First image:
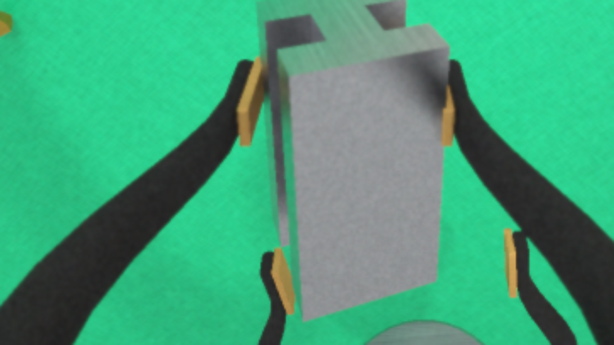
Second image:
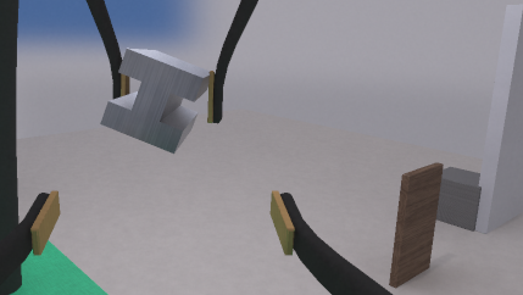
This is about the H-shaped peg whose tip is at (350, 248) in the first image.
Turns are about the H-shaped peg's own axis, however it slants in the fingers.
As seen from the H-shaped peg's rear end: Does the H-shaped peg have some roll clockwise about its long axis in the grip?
No
